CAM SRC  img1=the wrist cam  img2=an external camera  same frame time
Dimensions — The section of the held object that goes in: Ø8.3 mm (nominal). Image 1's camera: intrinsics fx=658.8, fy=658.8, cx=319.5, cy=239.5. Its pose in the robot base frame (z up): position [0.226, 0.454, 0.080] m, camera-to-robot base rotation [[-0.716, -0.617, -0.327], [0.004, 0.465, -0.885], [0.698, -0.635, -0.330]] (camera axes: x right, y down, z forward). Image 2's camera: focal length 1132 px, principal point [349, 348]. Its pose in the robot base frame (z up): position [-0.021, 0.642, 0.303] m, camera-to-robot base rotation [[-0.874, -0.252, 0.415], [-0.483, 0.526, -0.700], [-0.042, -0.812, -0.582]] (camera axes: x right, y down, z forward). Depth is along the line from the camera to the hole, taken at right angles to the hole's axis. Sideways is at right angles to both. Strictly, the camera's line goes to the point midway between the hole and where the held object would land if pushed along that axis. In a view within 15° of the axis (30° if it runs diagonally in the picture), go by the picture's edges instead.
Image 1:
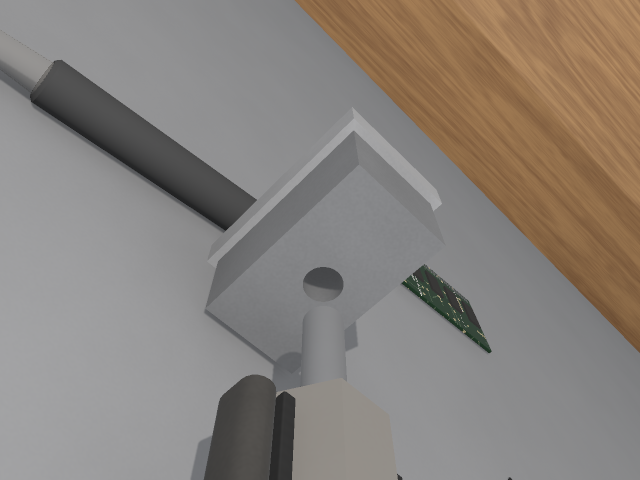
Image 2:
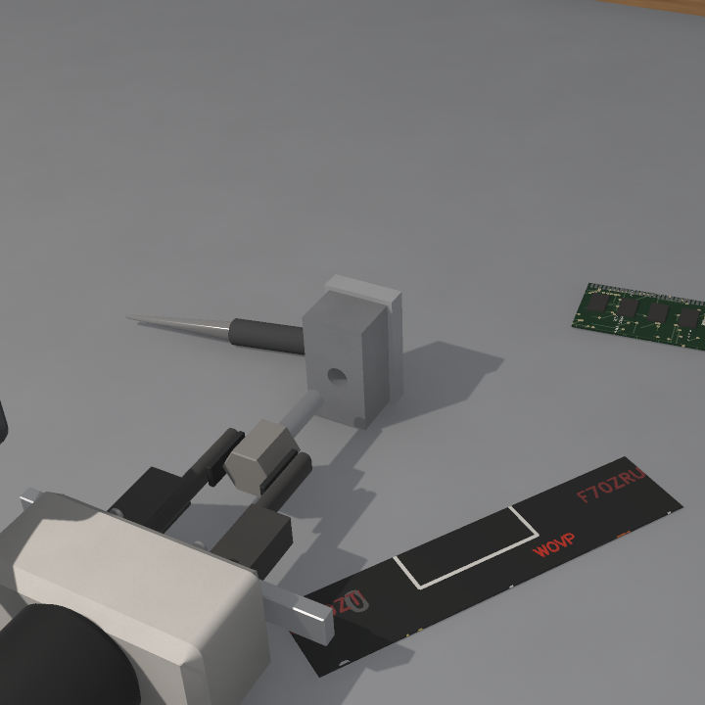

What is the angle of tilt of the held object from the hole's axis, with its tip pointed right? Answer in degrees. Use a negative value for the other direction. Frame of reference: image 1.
0

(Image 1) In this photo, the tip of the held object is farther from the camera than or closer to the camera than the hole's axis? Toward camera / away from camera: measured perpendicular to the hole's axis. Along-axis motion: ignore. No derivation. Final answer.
closer

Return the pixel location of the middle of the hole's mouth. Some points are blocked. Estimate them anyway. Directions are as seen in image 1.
[323, 284]

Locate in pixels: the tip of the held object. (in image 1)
[323, 321]

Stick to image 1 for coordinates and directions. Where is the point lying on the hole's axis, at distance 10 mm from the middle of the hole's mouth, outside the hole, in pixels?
[323, 309]

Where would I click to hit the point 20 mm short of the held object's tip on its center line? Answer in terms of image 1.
[323, 386]

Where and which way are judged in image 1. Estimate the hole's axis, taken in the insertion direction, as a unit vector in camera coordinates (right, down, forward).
[0.00, -0.46, 0.89]

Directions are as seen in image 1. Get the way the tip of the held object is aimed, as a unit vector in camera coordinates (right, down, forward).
[0.00, -0.47, 0.88]

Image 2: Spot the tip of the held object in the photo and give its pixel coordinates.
[316, 397]

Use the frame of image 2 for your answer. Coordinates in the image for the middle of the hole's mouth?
[337, 377]

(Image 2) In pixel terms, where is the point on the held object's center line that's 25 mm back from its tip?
[283, 433]

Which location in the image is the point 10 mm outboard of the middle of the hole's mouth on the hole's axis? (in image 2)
[325, 391]

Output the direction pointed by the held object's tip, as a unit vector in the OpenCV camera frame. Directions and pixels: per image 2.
[0.48, -0.53, 0.70]

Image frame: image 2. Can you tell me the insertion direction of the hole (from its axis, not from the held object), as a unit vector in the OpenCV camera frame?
[0.48, -0.53, 0.70]

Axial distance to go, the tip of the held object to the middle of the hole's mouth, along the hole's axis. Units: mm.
15.6 mm

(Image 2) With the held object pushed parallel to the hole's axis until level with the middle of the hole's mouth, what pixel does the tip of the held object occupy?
[335, 376]

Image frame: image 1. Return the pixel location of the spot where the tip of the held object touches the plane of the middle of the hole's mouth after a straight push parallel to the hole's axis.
[322, 281]
